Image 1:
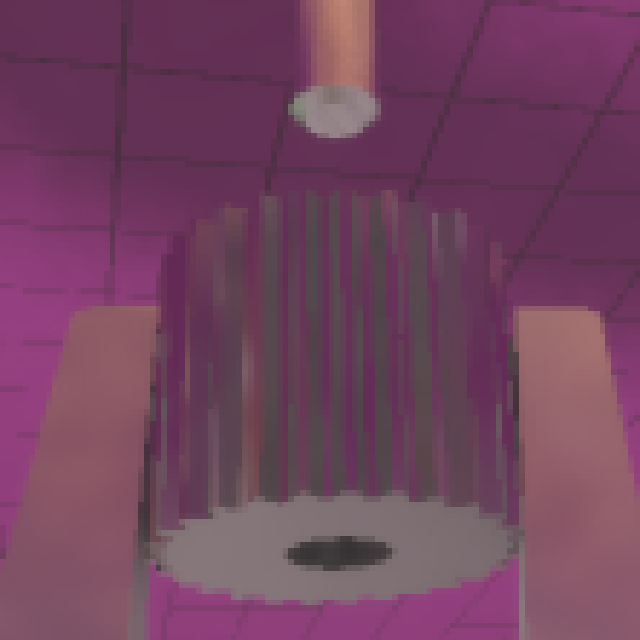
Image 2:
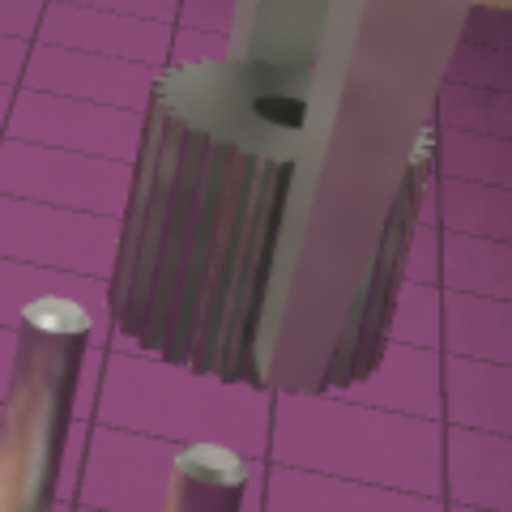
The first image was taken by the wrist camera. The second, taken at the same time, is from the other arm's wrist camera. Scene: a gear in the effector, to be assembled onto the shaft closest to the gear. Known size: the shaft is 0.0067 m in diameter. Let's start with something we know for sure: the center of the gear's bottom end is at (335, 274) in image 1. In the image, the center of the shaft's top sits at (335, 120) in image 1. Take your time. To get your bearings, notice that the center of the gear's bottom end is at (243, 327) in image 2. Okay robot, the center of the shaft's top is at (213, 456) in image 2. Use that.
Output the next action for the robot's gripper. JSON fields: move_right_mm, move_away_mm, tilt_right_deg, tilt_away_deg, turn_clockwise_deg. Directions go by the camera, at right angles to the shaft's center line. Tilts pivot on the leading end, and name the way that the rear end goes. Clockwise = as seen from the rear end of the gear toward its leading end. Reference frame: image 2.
{"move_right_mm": -0.1, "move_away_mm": 0.2, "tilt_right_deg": 0, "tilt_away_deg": 0, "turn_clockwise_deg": 0}

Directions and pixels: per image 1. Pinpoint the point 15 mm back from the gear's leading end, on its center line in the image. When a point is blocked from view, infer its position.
(337, 470)

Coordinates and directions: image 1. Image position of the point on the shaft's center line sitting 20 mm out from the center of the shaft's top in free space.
(339, 359)

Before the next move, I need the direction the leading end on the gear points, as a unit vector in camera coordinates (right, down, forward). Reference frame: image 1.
[-0.06, -0.88, 0.46]

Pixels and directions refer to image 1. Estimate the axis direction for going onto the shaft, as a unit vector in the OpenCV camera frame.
[-0.06, -0.88, 0.47]

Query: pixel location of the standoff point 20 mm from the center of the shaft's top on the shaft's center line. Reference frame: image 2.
(258, 257)

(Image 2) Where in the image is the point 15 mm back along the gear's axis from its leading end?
(278, 173)

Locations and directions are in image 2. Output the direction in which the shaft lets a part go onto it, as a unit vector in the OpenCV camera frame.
[-0.15, 0.92, 0.36]

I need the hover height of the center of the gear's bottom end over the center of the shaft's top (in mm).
13.2

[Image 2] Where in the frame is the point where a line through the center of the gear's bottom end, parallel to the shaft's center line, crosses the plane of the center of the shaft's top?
(214, 457)

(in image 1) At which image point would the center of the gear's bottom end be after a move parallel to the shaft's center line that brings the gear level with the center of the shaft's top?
(332, 121)
